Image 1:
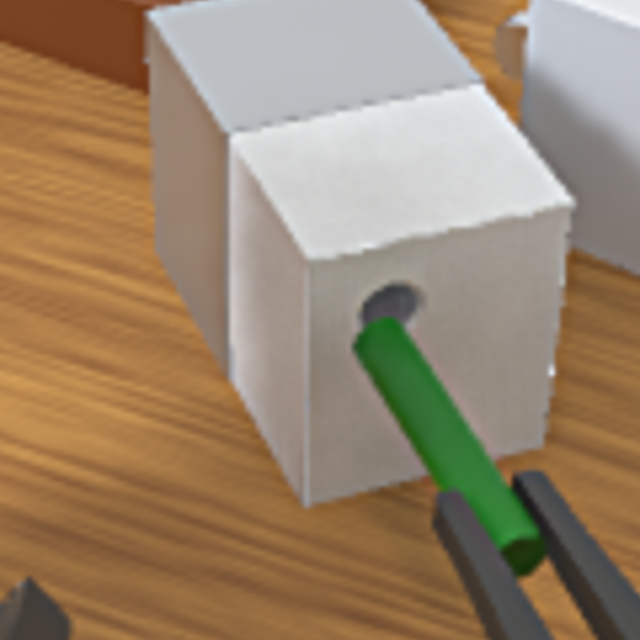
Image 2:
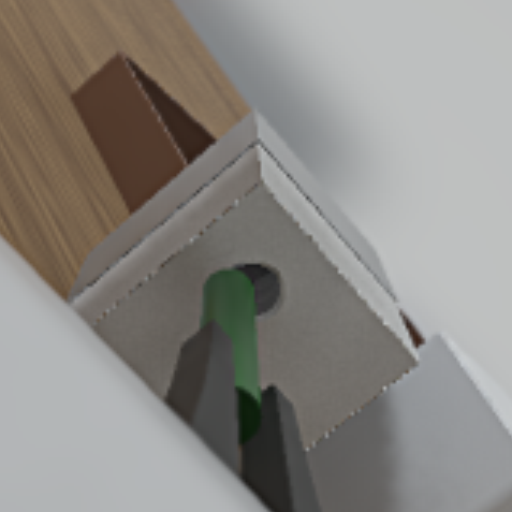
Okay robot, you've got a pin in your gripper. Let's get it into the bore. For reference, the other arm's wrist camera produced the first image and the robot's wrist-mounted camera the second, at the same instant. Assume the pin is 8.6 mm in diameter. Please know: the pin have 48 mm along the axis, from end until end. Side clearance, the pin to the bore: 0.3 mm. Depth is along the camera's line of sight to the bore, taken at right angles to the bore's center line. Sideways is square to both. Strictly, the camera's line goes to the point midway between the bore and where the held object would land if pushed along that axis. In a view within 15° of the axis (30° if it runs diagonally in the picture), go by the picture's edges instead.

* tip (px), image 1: (379, 340)
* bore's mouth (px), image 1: (392, 311)
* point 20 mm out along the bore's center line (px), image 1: (446, 395)
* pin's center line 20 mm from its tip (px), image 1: (434, 426)
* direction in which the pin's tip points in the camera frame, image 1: [-0.34, -0.73, 0.60]
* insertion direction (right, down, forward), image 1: [-0.34, -0.73, 0.60]
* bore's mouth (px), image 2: (252, 291)
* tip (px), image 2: (228, 293)
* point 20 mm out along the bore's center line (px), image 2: (254, 333)
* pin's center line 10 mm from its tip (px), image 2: (228, 313)
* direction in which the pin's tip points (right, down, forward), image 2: [0.00, -0.36, 0.93]
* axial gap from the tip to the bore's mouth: 0.27 cm
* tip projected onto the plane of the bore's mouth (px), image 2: (228, 288)
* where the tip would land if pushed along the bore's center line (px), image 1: (372, 329)
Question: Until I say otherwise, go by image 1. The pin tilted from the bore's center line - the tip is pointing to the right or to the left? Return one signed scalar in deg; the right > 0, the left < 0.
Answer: -0.2
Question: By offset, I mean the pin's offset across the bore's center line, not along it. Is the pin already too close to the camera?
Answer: No
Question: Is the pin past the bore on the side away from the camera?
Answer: Yes
